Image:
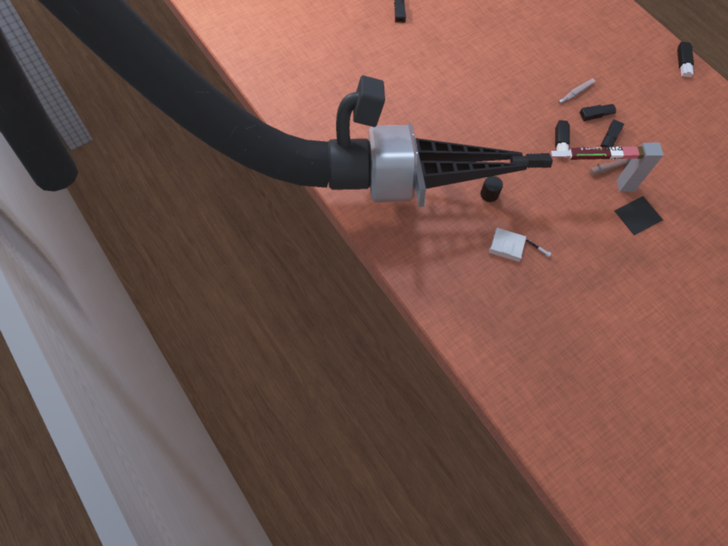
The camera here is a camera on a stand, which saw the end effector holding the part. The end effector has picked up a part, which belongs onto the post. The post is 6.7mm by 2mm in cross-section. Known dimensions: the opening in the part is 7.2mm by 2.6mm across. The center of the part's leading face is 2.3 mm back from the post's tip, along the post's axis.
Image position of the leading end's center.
(550, 160)
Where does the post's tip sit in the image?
(551, 154)
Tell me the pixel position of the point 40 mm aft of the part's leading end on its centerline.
(512, 161)
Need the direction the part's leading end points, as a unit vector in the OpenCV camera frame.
[1.00, -0.03, 0.05]
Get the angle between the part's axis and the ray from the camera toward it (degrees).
71°
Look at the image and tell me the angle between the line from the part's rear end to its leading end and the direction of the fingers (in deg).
0°
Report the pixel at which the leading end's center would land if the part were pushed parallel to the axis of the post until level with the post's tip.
(552, 160)
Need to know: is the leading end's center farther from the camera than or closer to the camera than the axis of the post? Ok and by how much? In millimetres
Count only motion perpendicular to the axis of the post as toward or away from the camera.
Hard to tell from this view: probably between 13.0 mm closer and 0.0 mm. A closer look or another angle would help.
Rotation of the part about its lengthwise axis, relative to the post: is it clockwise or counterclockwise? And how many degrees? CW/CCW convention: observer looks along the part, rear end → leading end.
Can't tell exactly from this view: somewhere between 1° counterclockwise and 35° counterclockwise. A closer look or another angle would help.
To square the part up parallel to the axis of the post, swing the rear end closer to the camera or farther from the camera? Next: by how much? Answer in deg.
0°
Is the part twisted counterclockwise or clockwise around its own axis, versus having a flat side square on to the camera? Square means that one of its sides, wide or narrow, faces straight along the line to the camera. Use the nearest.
clockwise
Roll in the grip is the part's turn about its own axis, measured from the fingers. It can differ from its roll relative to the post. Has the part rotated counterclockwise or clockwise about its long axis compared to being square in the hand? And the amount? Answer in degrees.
Unclear from this view: somewhere between 13° clockwise and 22° counterclockwise. A closer look or another angle would help.
